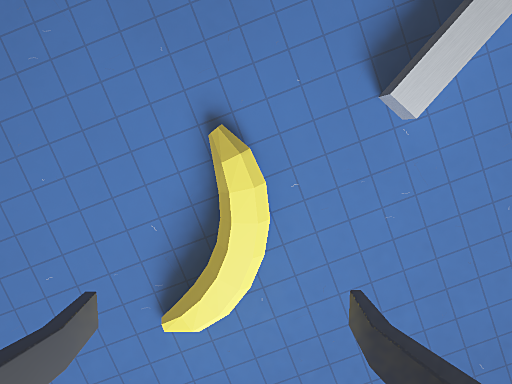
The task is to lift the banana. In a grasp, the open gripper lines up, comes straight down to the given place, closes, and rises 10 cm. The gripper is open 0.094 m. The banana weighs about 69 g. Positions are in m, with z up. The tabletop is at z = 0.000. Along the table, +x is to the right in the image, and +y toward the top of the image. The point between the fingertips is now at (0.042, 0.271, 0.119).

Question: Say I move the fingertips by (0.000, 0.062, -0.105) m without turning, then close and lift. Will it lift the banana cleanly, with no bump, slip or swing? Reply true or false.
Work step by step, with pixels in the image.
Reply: Open fingertips: (156, 137) and (311, 137)
Their height above the table: 0.014 m
Way in: clear.
The fingers overlap it by 0.005 m from their tips.
They meet a corner or a slope.
That's too steep for friction to hold.
Answer: false

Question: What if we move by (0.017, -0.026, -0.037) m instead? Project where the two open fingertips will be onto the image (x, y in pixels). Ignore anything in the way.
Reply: (165, 328) and (363, 326)
